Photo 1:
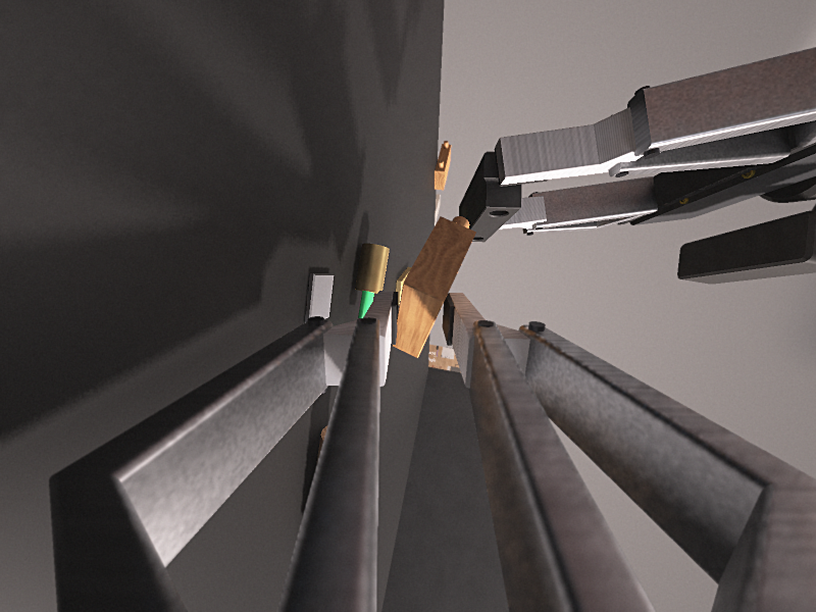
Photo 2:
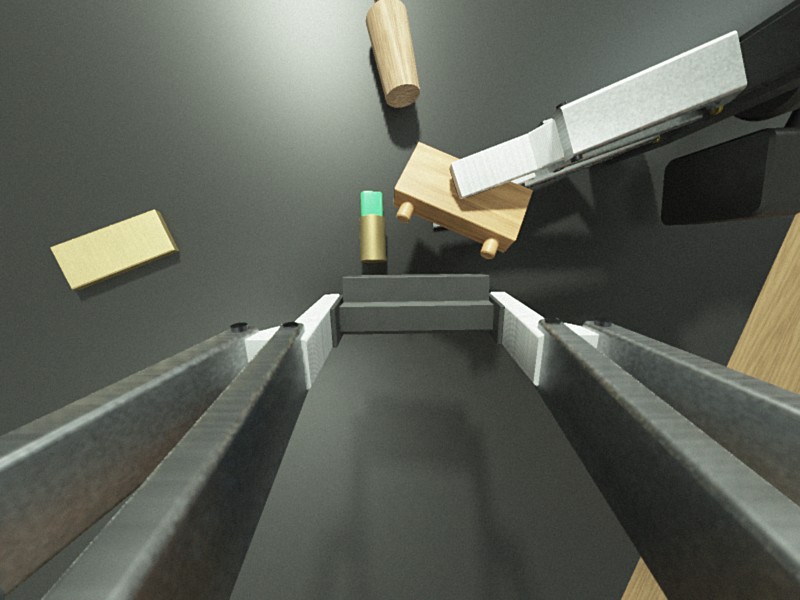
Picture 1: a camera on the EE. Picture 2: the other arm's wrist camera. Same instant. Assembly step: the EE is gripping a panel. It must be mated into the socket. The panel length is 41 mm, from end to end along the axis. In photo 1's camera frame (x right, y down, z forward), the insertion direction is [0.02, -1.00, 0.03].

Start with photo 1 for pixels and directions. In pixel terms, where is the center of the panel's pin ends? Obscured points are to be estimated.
[448, 255]

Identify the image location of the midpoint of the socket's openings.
[485, 228]

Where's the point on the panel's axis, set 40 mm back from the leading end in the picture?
[413, 326]

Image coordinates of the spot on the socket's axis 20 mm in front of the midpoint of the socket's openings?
[485, 266]

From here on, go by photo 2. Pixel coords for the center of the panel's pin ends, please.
[444, 237]

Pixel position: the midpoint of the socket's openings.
[415, 275]

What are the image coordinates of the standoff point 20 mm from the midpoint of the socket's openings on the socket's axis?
[414, 227]

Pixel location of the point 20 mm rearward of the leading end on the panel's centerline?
[458, 205]

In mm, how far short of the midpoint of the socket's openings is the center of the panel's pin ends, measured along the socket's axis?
17.4 mm

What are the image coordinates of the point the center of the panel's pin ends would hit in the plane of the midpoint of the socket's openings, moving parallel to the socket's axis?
[444, 272]

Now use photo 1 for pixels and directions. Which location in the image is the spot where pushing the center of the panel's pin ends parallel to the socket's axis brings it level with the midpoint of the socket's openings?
[449, 217]

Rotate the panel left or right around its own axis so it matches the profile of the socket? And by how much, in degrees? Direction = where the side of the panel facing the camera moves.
0°

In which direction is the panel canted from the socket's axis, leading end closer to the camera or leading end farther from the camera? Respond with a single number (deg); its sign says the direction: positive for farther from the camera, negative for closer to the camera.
30

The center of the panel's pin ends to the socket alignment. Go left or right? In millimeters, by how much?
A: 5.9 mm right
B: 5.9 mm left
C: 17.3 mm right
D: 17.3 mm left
C

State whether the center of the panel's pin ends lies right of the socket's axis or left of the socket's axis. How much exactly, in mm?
Left, 17.3 mm

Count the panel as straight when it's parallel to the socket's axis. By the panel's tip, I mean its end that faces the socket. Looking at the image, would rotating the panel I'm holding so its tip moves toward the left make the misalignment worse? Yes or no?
No

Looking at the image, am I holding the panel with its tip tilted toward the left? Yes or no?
No

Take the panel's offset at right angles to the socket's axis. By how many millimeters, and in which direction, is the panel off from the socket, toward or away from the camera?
19.0 mm toward the camera

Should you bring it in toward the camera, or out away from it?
Out away from it

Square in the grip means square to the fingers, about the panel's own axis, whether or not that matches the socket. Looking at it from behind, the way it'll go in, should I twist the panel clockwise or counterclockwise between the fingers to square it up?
counterclockwise

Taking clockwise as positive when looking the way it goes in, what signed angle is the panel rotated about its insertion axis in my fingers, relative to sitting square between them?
6°
